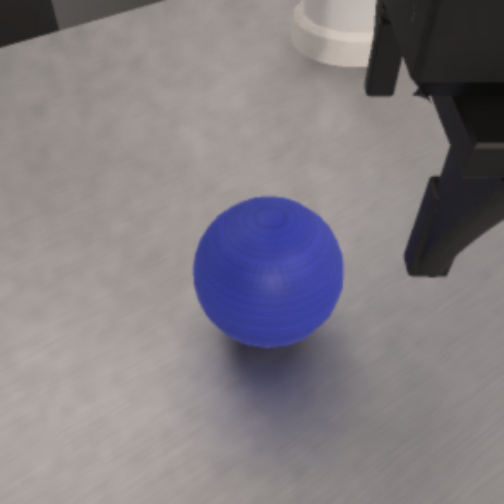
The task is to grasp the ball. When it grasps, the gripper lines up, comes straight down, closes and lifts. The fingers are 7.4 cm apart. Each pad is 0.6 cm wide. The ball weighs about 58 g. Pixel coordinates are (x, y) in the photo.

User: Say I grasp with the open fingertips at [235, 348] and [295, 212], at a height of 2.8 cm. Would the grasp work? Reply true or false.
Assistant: true
